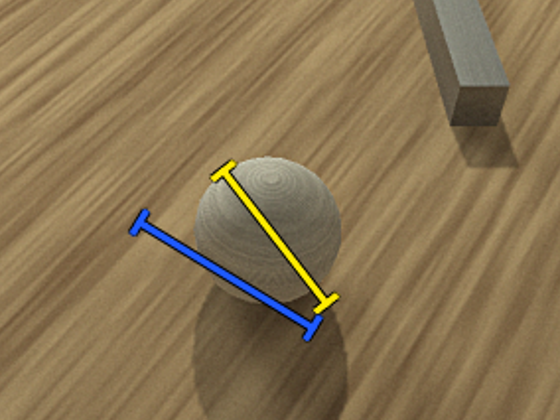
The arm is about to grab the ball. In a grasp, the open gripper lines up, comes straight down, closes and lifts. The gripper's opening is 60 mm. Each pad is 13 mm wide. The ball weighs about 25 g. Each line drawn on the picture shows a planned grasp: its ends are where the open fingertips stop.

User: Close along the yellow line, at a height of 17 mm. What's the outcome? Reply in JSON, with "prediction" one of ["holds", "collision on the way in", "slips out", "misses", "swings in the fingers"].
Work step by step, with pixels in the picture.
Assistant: Open fingertips: (223, 170) and (326, 303)
Way in: clear.
The fingers overlap it by 25 mm from their tips.
Width at the pads: 42 mm
Once gripped, the pads press on it head-on.
Weight: about 25 g
Center of mass: (267, 230), 3 mm horizontally from the middle of where it's gripped
The pads can hold that.
Answer: {"prediction": "holds"}
